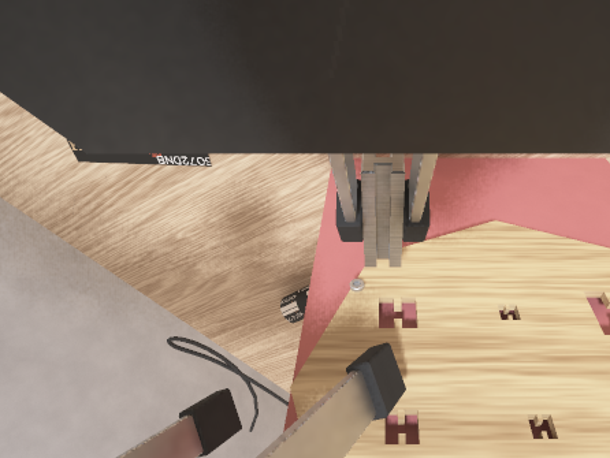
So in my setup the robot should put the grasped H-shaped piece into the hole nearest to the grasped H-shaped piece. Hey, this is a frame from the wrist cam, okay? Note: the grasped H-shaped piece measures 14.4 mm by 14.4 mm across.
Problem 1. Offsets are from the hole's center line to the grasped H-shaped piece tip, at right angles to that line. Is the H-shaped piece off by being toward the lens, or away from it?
Away from the lens, 11 mm.
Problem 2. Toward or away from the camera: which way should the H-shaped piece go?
Toward the camera
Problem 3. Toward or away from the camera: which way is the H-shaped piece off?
Away from the camera
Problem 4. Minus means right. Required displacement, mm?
-7 mm
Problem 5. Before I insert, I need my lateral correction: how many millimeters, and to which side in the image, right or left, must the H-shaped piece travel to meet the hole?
7 mm, right
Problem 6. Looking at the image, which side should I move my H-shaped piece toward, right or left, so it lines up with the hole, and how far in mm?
Right, 7 mm
